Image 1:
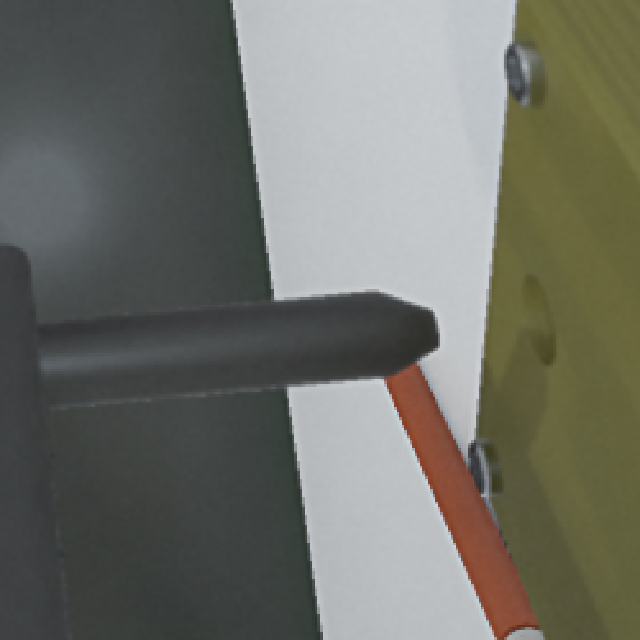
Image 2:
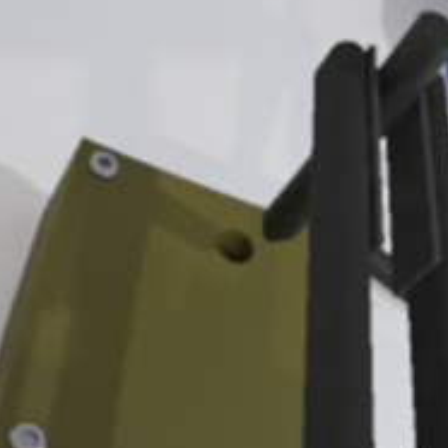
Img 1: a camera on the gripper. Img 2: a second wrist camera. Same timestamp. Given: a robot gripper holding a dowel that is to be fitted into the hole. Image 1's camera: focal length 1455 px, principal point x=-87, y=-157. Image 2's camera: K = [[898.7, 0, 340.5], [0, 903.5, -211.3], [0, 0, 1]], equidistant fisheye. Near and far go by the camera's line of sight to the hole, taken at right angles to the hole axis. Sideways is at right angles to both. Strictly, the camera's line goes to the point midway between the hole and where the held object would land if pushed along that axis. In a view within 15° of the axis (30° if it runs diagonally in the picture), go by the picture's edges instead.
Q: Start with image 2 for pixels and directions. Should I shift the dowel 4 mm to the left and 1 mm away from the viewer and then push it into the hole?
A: Yes. It's already straight, so go ahead.
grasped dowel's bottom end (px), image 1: x=434, y=328
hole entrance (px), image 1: x=538, y=319
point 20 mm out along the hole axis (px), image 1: x=321, y=337
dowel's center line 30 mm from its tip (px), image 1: x=104, y=359
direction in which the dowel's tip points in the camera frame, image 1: [0.99, -0.11, -0.06]
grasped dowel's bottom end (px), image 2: x=270, y=235
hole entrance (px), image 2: x=234, y=245
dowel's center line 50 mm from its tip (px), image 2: x=409, y=68
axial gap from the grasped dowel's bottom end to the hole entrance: 11 mm
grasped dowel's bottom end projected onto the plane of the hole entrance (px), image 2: x=247, y=261
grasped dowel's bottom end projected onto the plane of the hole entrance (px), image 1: x=552, y=318

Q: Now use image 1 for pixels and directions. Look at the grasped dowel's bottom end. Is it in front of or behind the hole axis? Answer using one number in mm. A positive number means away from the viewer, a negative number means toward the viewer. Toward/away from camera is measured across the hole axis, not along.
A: -4

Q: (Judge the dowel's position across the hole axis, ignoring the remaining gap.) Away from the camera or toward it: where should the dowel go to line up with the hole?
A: Away from it
